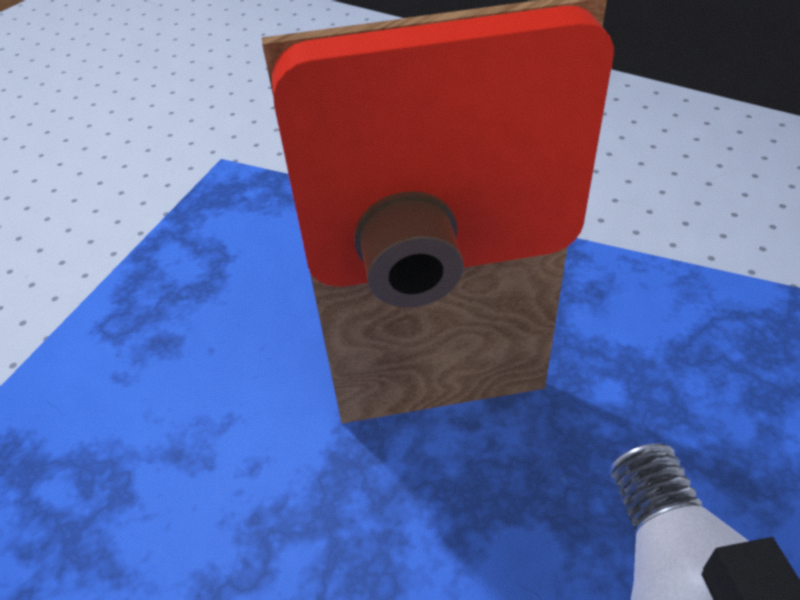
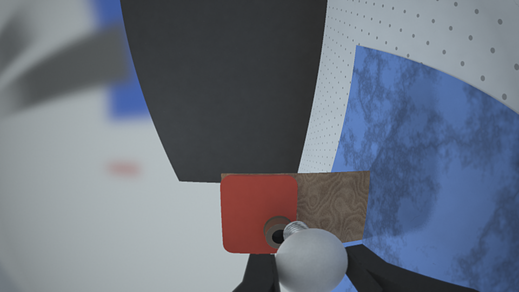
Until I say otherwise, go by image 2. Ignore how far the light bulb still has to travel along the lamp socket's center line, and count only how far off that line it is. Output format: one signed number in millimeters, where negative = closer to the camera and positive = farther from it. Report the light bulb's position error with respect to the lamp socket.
-40.3
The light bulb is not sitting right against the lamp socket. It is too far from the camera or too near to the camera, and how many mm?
Too near to the camera, by 40.3 mm.
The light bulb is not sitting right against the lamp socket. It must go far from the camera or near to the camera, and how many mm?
Far from the camera, by 40.3 mm.
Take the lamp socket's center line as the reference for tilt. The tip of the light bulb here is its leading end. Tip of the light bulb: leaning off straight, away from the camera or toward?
Away
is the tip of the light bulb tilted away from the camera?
yes
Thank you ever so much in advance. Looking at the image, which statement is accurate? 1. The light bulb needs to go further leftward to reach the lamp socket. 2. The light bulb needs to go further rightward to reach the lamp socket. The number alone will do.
1
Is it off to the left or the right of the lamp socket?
right
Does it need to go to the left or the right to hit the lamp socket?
left
